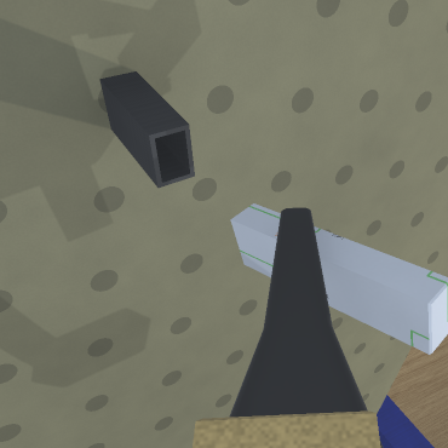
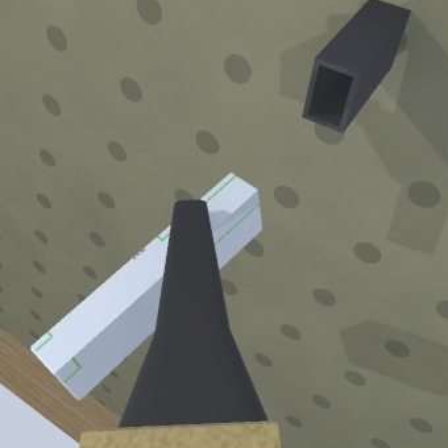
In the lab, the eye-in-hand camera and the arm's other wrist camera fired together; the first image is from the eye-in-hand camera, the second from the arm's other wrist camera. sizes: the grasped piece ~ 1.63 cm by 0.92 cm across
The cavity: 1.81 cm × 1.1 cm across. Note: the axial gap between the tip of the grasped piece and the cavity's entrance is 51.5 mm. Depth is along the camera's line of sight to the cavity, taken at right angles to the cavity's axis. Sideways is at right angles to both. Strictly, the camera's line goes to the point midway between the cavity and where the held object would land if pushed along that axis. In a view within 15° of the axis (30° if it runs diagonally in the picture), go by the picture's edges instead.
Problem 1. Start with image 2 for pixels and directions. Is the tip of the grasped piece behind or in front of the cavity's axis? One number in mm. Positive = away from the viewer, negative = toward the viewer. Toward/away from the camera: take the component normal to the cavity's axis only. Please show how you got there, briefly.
Image 2: tip at (248, 200), cavity at (329, 96)
Image 1: tip at (247, 233), cavity at (173, 157)
Let g be the gap along the axis, d the offset away from image 2's camera, and s the offset to the right in image 2
s ≈ 0.9 mm
In image 2 it looks 32.4 mm out along the axis: 0.59 g + 0.81 d = 32.4
In image 1 it looks 29.9 mm out along the axis: 0.62 g - 0.51 d - 0.6 s = 29.9
Solving: g = 51.3 mm, d = 2.7 mm
Answer: +2.7
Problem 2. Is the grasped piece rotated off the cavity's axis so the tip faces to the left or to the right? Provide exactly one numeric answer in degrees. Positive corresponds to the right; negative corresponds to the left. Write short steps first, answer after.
Tip at (248, 200)
50 mm back along its center line: (102, 332)
If it were straight, that would be at (134, 340)
The difference has a component of 31.0 px to the left
At about 4.53 px/mm, that's 31.0 / 4.53 = 6.8 mm
Its back end leans asin(6.8 / 50) = 8° that way, so its tip points to the right
Answer: +8
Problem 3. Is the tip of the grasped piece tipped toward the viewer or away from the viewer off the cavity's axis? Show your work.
If it were straight, the grasped piece would be seen about 49° from end-on
It's seen about 65° from end-on
Its back end leans 65 - 49 = 16° away from the viewer, so its tip points toward the viewer
Answer: Toward
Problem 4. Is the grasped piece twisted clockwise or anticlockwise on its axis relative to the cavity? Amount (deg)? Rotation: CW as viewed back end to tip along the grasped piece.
Anticlockwise, 6 degrees
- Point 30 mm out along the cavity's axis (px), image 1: (213, 202)
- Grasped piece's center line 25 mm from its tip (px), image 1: (311, 261)
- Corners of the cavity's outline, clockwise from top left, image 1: (154, 138), (185, 130), (190, 173), (162, 182)
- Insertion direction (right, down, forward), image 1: [-0.58, -0.59, 0.57]
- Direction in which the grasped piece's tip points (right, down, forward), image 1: [-0.75, -0.32, 0.58]
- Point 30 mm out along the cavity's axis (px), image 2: (286, 148)
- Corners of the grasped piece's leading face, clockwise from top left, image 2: (233, 173), (257, 189), (262, 226), (239, 211)
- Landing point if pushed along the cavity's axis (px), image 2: (327, 104)
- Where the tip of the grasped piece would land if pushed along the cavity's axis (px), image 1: (172, 150)
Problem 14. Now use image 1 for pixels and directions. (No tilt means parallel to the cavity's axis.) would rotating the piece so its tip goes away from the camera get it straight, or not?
no
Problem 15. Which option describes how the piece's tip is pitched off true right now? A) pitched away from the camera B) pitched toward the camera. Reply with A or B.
A
